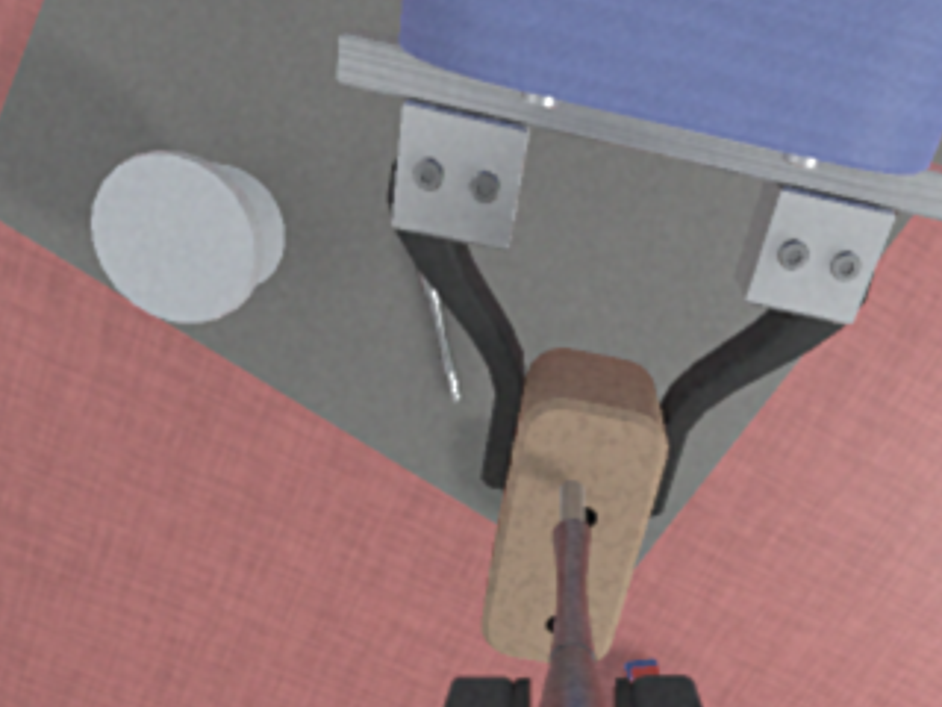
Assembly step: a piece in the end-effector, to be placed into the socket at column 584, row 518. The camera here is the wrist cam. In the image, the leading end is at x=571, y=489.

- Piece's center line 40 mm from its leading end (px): x=572, y=671
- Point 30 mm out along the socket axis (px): x=586, y=629
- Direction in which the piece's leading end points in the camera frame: [0.00, -0.60, 0.80]
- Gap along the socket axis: 1.8 mm
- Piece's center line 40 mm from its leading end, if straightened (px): x=570, y=647
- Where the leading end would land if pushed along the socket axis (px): x=571, y=484
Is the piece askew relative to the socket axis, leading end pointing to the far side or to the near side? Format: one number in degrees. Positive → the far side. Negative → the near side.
-5
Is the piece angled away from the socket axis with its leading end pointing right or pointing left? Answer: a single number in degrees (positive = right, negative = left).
0
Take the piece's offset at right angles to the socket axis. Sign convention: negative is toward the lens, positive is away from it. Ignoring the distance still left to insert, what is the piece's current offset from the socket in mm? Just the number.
-6.1
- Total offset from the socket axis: 6.5 mm
